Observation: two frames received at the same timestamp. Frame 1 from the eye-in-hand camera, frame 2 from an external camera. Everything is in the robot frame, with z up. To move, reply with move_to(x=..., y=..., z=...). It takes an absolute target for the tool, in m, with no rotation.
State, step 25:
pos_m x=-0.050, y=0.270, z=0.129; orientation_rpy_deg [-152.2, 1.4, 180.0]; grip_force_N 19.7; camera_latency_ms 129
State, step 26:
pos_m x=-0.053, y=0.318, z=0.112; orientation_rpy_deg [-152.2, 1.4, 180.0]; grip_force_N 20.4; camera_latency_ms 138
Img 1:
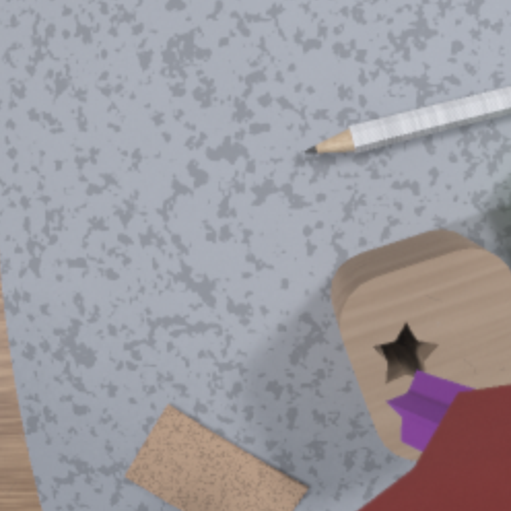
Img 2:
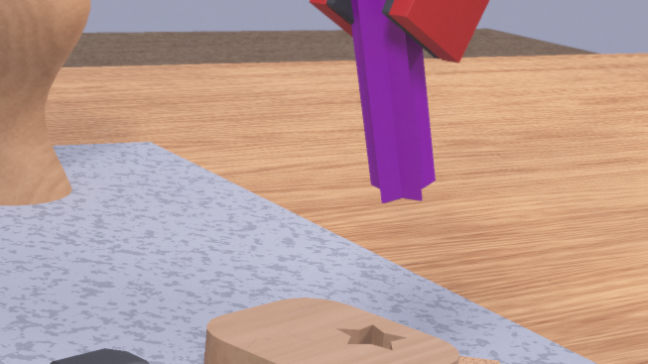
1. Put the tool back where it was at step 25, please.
move_to(x=-0.050, y=0.270, z=0.129)

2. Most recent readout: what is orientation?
[-152.2, 1.4, 180.0]
